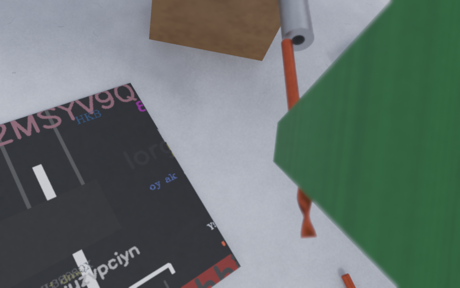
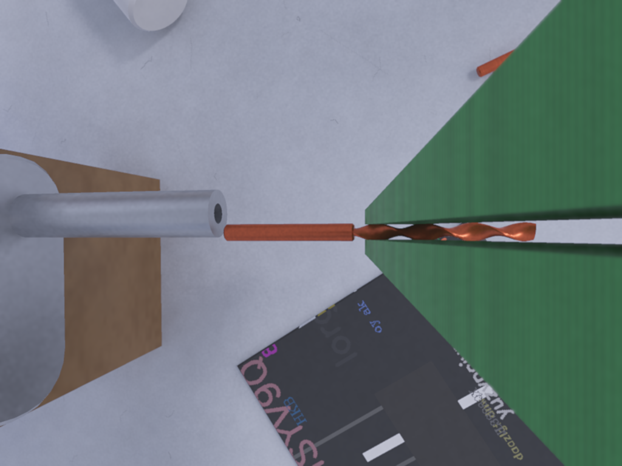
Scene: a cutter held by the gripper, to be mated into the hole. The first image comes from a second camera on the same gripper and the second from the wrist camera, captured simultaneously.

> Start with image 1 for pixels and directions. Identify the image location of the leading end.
(286, 41)
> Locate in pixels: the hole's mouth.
(298, 40)
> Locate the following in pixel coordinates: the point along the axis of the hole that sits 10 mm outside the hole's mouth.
(301, 67)
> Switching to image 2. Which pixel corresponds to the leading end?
(226, 232)
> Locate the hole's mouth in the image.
(218, 213)
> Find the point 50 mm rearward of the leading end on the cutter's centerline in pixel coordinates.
(512, 231)
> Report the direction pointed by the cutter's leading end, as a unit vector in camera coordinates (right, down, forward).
[-0.98, 0.00, 0.20]
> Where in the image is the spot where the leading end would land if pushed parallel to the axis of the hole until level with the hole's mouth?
(218, 232)
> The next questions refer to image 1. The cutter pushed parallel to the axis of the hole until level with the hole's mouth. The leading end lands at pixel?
(286, 38)
